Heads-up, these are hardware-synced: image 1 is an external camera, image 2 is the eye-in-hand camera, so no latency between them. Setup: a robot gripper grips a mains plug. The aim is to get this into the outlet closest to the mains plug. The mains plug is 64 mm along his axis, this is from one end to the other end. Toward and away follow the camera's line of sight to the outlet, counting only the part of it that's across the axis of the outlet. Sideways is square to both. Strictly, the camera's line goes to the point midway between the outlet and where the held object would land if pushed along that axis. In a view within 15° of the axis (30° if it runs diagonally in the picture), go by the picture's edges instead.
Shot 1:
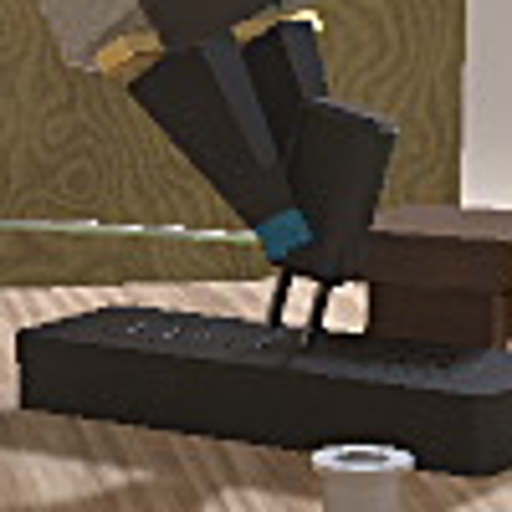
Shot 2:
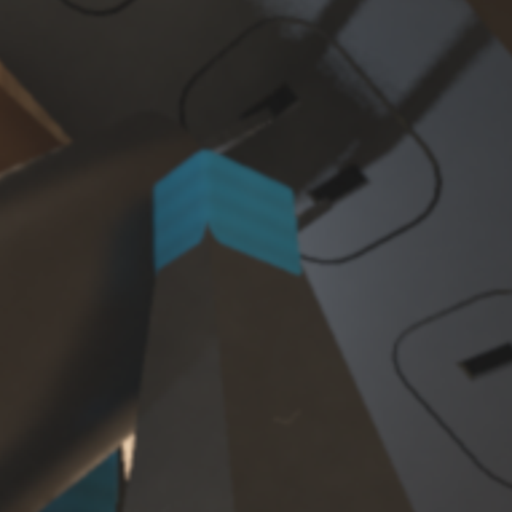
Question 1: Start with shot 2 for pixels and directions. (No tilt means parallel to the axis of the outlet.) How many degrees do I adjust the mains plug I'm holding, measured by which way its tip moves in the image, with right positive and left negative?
-15°

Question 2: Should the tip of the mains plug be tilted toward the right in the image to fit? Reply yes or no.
no

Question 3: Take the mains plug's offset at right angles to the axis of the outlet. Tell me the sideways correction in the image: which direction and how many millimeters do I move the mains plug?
Right, 0.7 mm

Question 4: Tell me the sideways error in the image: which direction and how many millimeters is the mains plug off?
Left, 0.7 mm

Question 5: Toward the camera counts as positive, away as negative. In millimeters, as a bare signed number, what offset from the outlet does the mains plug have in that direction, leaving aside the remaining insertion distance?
-2.4
